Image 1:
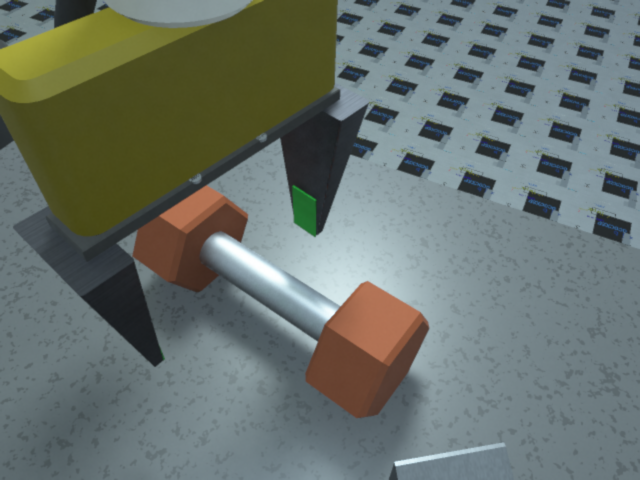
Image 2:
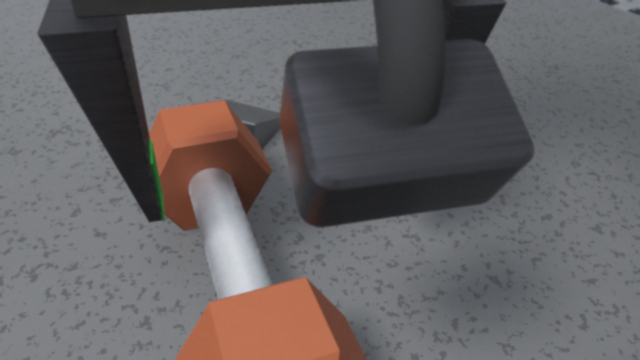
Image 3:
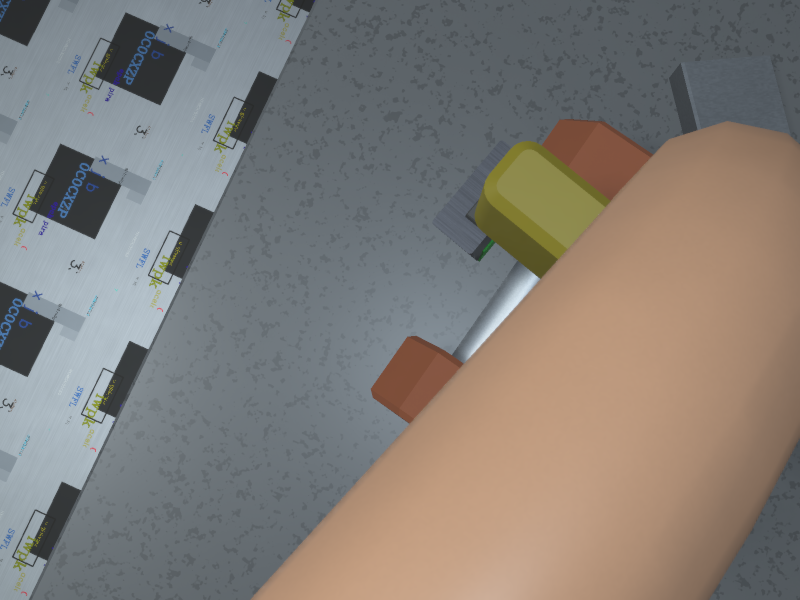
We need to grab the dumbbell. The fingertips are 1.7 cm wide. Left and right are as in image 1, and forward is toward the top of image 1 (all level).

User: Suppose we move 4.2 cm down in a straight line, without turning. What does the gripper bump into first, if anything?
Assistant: Nothing
